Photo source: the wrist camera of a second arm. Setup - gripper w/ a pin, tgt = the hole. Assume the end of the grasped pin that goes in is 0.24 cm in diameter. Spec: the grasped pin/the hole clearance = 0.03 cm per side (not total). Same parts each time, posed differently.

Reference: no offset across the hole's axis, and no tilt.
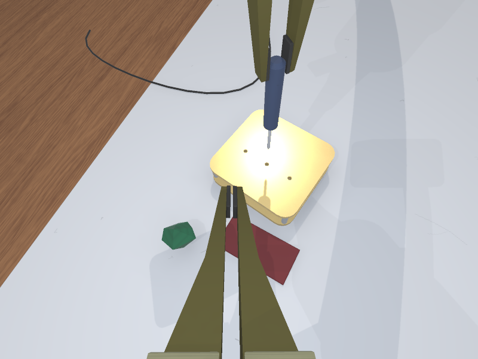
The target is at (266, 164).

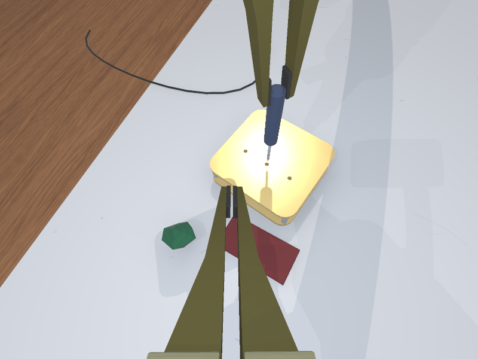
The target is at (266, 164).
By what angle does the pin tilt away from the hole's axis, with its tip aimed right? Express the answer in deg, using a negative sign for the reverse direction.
-1.1

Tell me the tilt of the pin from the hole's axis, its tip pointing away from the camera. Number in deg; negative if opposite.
1.6

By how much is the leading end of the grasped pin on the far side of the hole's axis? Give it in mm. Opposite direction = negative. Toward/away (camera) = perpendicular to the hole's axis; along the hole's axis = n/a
-0.9
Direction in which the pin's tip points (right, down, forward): [0.03, 0.41, 0.91]
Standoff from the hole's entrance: 7.5 mm

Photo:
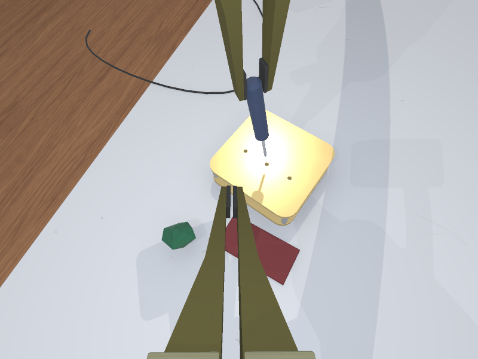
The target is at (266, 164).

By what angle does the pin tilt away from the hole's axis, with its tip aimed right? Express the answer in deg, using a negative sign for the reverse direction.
7.2

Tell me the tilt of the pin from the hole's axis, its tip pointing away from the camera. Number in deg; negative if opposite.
2.5

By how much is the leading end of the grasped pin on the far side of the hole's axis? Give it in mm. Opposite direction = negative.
-0.8
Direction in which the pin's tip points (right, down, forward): [0.18, 0.41, 0.89]
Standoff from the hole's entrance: 13.7 mm

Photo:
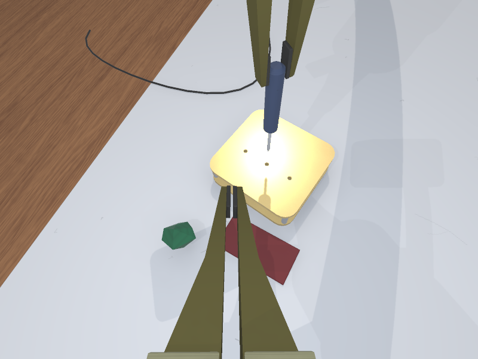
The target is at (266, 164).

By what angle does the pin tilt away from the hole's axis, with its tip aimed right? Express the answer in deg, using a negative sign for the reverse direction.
-0.1

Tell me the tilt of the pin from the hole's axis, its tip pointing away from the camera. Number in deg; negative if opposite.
0.6

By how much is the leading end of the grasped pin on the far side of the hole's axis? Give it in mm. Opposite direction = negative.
0.0
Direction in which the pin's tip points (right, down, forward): [0.05, 0.43, 0.90]
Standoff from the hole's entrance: 20.7 mm

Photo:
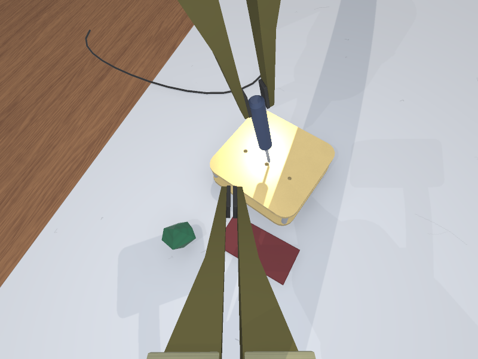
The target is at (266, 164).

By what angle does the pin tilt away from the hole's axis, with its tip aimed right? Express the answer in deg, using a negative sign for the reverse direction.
8.0

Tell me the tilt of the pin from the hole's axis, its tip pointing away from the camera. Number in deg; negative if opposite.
4.8

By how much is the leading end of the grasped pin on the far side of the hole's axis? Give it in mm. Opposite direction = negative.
0.6
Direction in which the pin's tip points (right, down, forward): [0.20, 0.37, 0.91]
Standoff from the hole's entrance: 1.8 mm

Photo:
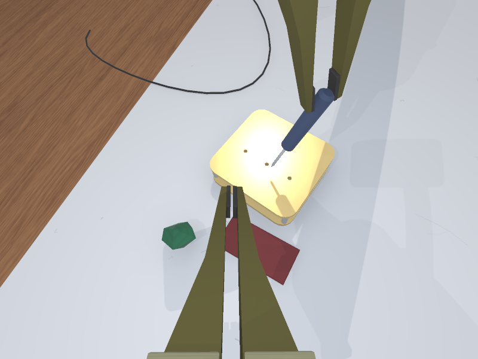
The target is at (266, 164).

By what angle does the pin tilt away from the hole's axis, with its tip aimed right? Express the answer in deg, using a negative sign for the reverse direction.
-17.8

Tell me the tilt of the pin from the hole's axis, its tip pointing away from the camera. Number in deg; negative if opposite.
-3.7

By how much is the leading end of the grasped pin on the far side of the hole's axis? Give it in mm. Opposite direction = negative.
-8.4
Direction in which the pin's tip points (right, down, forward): [-0.26, 0.44, 0.86]
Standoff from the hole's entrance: 11.0 mm

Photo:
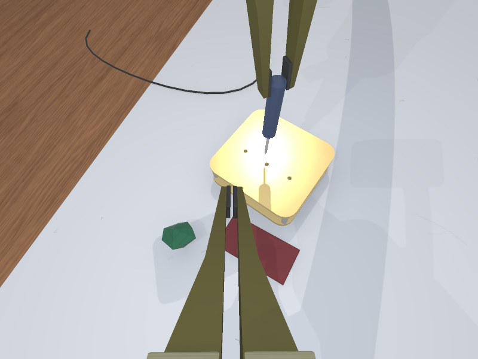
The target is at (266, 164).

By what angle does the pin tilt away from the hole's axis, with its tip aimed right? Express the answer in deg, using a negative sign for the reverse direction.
-2.6

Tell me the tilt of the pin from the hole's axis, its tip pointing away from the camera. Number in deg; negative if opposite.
1.9

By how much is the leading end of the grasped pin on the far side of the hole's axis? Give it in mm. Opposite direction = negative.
3.7
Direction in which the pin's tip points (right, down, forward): [0.01, 0.41, 0.91]
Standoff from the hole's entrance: 10.3 mm
